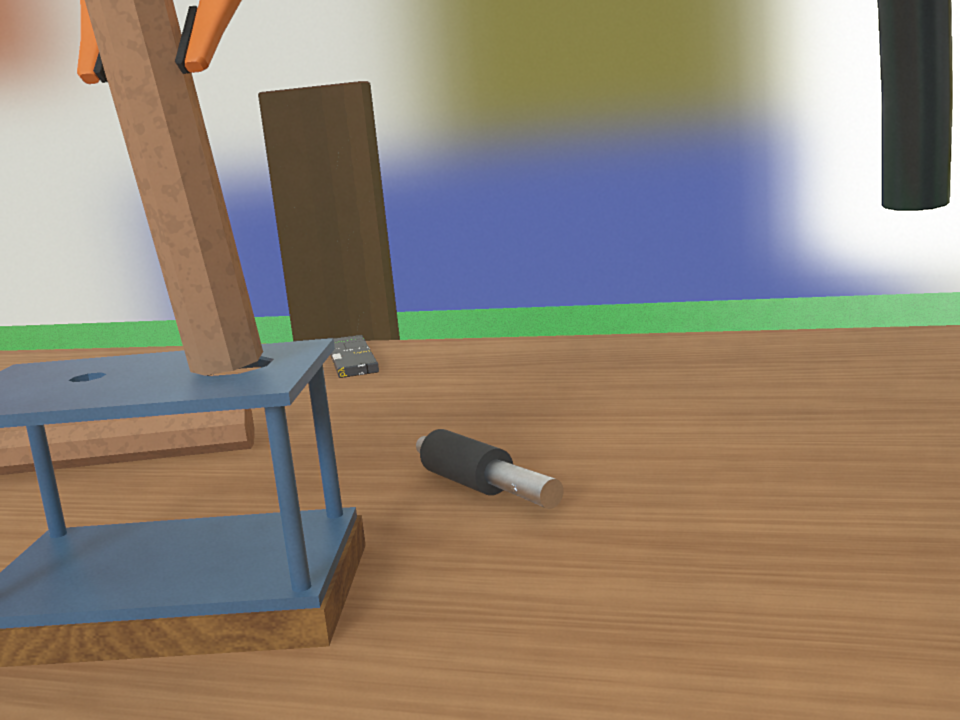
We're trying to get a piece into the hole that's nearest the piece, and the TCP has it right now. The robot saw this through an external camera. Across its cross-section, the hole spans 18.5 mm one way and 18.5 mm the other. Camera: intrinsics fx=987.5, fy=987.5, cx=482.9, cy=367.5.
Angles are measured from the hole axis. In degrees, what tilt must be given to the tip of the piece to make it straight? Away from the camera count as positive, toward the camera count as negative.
-3.4°

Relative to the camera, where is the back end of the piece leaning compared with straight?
Toward the camera

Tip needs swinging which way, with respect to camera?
Toward the camera.

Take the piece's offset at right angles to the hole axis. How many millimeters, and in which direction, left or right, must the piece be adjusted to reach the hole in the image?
1.8 mm, right

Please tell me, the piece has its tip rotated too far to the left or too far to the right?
Too far to the right.

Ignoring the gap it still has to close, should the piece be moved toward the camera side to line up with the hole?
No
